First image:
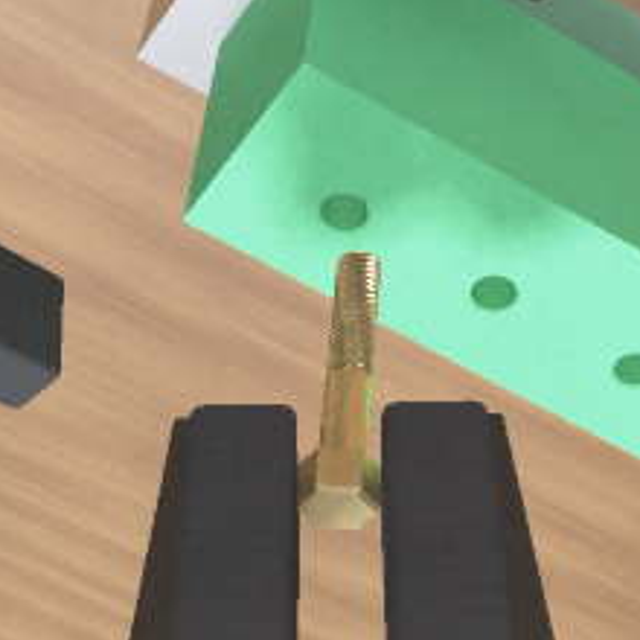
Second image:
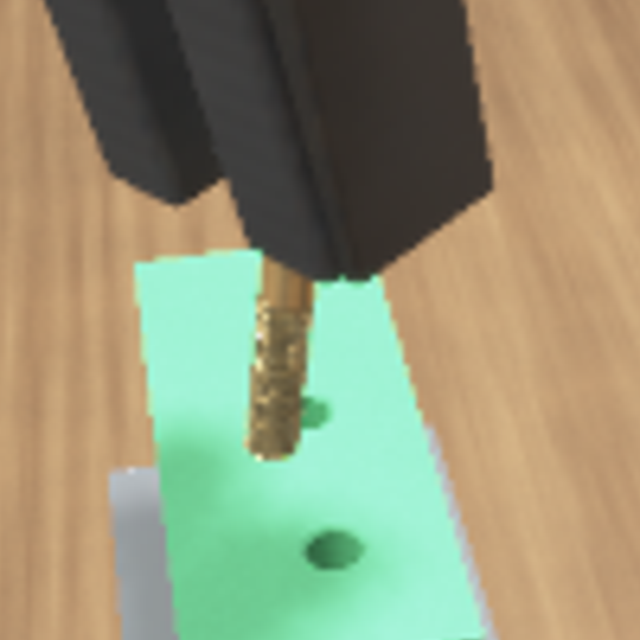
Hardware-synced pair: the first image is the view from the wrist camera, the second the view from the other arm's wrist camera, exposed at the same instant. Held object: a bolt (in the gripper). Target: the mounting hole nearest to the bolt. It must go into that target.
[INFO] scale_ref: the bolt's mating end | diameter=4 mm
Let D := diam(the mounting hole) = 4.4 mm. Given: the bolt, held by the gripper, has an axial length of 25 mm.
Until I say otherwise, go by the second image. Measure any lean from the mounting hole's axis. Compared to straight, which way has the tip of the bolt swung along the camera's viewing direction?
Toward the camera
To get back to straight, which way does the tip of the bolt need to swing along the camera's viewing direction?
Away from the camera
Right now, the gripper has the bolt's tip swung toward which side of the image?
Left
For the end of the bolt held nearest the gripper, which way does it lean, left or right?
right
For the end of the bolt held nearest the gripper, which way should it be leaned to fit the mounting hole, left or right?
left
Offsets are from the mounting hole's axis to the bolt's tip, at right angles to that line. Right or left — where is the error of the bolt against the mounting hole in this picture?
Left
